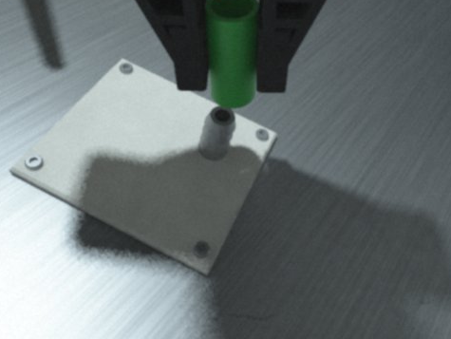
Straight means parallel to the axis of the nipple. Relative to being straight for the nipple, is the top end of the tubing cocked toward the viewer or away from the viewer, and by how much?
Toward the viewer, 3°
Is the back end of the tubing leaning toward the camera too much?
Yes
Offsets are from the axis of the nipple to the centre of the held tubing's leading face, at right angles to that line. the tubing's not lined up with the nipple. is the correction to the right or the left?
to the left
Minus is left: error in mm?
1 mm
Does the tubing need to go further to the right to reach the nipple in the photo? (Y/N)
N
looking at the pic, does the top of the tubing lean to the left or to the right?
left
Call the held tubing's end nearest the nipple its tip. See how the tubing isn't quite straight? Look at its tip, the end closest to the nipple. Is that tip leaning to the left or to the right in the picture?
Right
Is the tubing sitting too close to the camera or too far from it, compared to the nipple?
Too far
